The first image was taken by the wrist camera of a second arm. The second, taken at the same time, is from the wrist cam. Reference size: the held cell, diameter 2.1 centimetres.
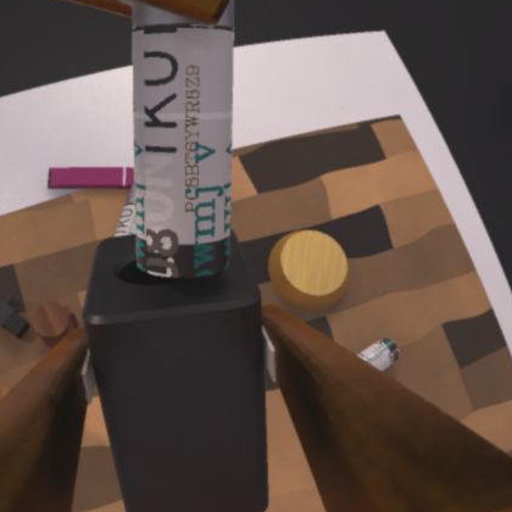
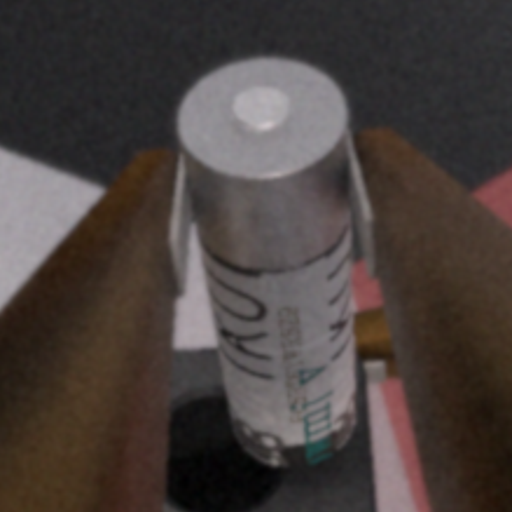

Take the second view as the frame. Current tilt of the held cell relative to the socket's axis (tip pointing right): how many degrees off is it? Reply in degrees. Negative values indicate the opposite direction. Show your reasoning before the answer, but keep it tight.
Tip at [293, 413]
50 mm back along its center line: [272, 220]
If it were straight, that would be at [299, 250]
The difference has a component of 24.6 px left
At about 7.46 px/mm, that's 24.6 / 7.46 = 3.3 mm
Its back end leans asin(3.3 / 50) = 4° that way, so its tip points right
=> 4

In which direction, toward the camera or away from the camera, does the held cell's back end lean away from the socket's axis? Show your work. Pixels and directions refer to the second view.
If it were straight, the held cell would be seen about 25° from end-on
It's seen about 31° from end-on
Its back end leans 31 - 25 = 6° away from the camera, so its tip points toward the camera
=> Away

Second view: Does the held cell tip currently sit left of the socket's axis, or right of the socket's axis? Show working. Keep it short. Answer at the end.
Tip at [293, 413], socket at [216, 451]
Gap along the axis ≈ 4.7 mm
Pushed straight in, it lands at [293, 424]
Its miss has a component of 78.3 px right
Scale that way ≈ 5.8 px/mm
Offset = 78.3 / 5.8 = 13.5 mm
=> Right

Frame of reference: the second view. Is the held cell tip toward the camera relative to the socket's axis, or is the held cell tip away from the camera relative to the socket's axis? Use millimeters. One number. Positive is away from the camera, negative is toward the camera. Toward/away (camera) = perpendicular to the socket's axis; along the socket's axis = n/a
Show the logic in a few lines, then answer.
The second view: tip at [293, 413], socket at [216, 451]
The first view: tip at [182, 264], socket at [163, 264]
Let g be the gap along the axis, d the offset away from the second view's camera, and s the offset to the right in the second view
s ≈ 13.5 mm
In the second view it looks 5.0 mm out along the axis: 0.4 g + 0.91 d - 0.08 s = 5.0
In the first view it looks -0.6 mm out along the axis: 0.93 g - 0.36 s = -0.6
Solving: g = 4.6 mm, d = 4.7 mm
=> 4.7
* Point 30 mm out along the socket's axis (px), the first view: [148, 146]
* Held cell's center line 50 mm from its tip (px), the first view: [183, 39]
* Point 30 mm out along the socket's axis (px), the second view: [207, 371]
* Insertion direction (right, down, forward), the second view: [-0.03, 0.56, 0.83]
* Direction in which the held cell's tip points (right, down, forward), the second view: [0.05, 0.65, 0.76]
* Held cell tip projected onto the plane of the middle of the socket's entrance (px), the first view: [185, 282]

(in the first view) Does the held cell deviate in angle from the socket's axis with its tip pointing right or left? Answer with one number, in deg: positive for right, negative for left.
-6

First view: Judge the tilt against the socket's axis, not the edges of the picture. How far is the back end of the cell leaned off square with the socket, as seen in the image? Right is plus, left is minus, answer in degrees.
6°
